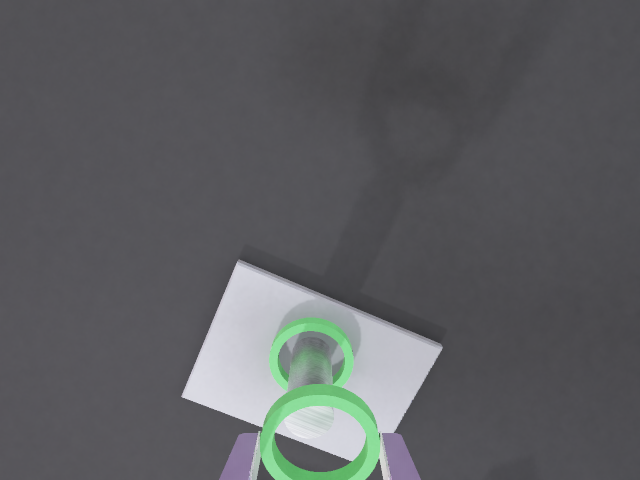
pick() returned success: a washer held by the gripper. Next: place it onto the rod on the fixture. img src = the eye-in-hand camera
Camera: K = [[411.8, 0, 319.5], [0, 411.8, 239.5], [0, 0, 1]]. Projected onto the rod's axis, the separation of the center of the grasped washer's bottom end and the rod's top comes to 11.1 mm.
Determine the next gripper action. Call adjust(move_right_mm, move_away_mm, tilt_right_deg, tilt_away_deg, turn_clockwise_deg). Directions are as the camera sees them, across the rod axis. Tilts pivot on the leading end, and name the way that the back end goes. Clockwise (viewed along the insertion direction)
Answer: adjust(-3.5, 3.1, 0, 0, 0)
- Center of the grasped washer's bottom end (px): (320, 434)
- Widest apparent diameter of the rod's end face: 50 px
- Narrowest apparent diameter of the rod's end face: 43 px
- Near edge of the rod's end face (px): (309, 395)
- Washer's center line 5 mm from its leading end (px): (319, 446)
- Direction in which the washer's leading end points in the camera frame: [0.01, -0.25, 0.97]
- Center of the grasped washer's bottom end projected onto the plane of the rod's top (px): (320, 408)
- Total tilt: 0°
